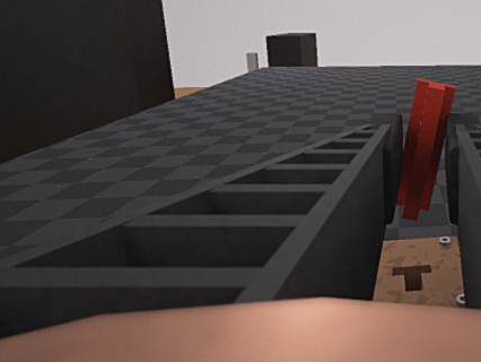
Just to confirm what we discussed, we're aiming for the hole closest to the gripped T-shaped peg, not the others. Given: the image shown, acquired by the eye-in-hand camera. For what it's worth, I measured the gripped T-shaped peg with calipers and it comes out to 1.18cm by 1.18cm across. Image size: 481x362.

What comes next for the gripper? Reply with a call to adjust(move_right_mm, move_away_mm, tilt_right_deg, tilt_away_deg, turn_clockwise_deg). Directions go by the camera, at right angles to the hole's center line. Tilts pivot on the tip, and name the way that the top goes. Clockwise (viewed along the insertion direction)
adjust(0.6, -4.5, -12, 1, -8)
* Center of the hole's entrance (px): [413, 277]
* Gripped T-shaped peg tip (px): [410, 210]
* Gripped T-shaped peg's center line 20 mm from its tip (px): [422, 151]
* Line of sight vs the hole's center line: 55.2°
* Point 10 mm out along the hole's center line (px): [412, 249]
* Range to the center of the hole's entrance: 13.9 cm
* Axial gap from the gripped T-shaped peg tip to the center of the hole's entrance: 20.5 mm
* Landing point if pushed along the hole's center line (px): [411, 269]
